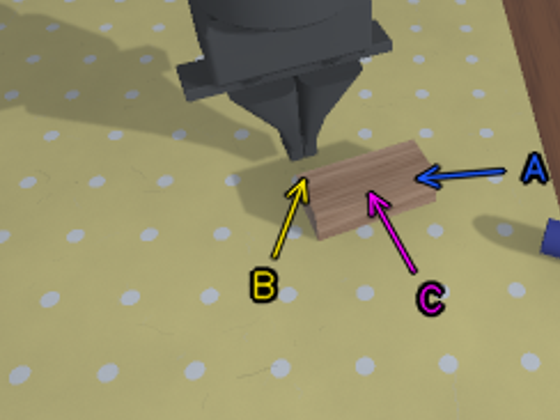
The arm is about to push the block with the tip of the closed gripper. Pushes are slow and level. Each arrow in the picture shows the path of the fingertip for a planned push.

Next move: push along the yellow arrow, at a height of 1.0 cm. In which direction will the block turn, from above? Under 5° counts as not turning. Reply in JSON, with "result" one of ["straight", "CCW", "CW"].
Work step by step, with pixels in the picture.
The push goes from [274, 256] to [303, 181].
In the picture, it goes mostly up.
The center of mass is at [367, 188].
The push's line passes left of the center of mass.
Pushing up, left of the center of mass, turns it clockwise.
Answer: {"result": "CW"}
